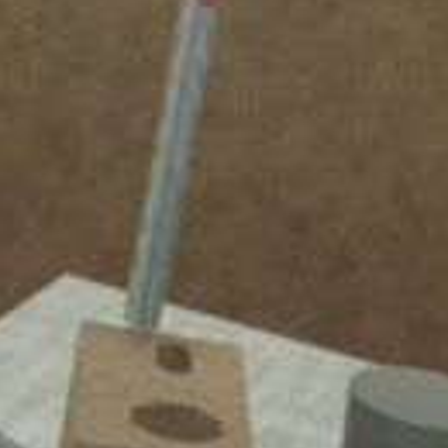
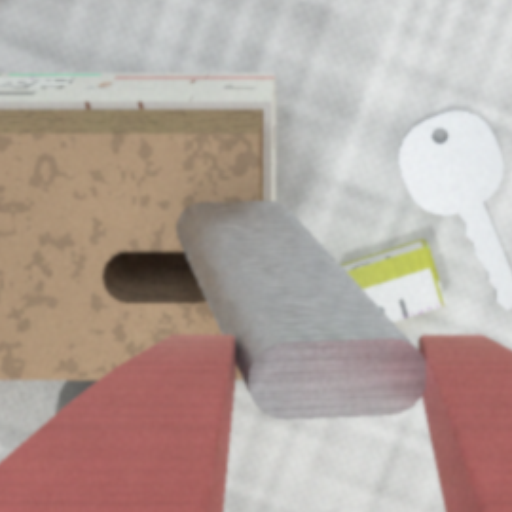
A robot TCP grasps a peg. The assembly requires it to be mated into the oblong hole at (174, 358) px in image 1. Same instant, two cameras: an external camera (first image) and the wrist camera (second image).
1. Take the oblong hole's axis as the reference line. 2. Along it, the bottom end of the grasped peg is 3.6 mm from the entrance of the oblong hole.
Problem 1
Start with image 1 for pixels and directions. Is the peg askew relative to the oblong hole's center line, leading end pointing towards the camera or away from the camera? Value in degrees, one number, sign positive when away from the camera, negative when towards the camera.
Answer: -8

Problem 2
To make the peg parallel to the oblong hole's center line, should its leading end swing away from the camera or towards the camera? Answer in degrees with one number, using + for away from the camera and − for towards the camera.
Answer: 8

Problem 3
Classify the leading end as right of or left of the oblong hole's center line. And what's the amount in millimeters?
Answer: Left, 10 mm

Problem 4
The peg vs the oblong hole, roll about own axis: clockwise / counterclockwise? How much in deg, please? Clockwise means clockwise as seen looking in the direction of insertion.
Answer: 0°

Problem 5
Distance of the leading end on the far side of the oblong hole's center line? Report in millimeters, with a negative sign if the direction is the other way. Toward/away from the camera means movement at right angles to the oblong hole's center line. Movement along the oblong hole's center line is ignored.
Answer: 12

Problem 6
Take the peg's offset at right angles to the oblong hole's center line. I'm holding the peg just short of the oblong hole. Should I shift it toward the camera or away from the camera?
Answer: I should shift it toward the camera.
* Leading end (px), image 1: (141, 321)
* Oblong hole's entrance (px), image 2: (162, 277)
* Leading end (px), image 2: (236, 227)
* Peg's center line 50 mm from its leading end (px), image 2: (277, 288)
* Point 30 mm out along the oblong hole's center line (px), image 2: (147, 314)
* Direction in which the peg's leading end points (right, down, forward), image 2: [-0.15, -0.24, 0.96]
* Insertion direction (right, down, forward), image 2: [0.00, -0.23, 0.97]
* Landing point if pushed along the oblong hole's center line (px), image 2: (236, 224)
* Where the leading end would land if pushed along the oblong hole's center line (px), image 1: (138, 334)
